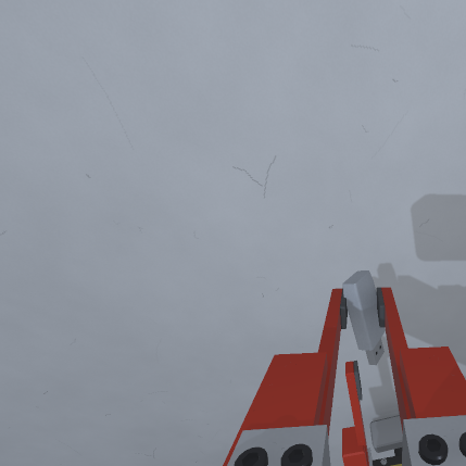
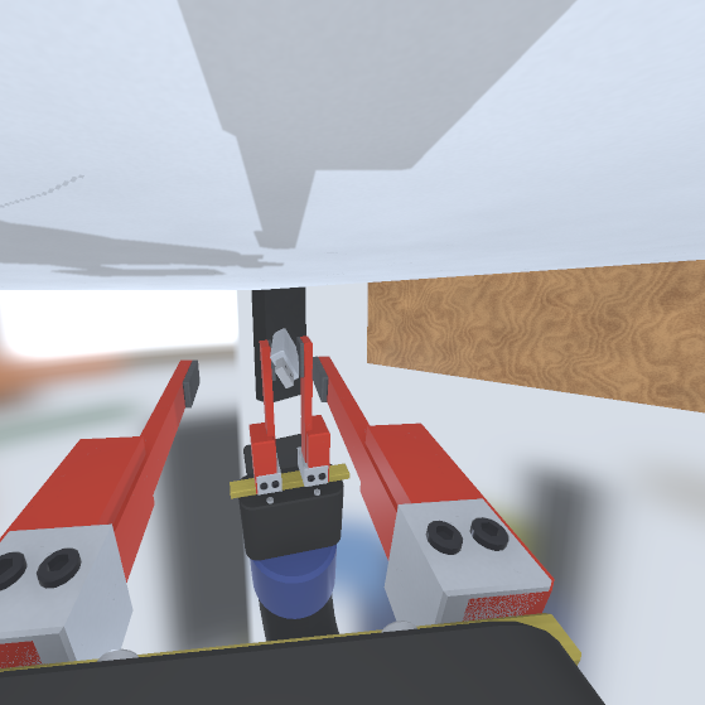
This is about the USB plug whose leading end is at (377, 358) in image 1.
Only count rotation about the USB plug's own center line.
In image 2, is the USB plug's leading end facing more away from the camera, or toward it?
toward

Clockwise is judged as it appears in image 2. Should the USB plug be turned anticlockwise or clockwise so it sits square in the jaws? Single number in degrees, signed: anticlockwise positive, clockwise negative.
-27
